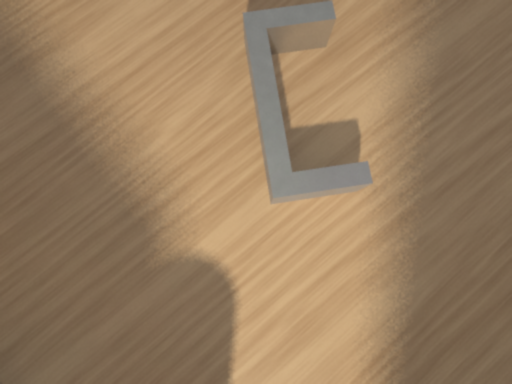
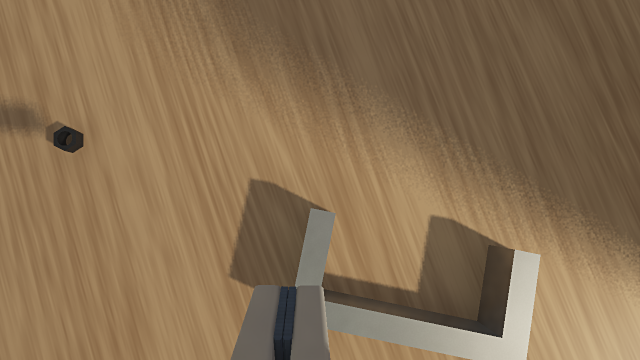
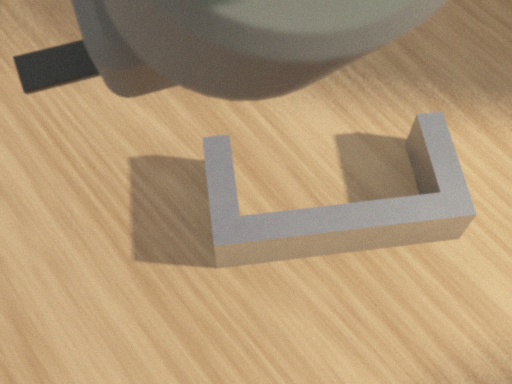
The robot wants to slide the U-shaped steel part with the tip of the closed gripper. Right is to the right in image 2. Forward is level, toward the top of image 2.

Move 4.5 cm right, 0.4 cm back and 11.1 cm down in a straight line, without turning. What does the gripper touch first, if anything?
Nothing
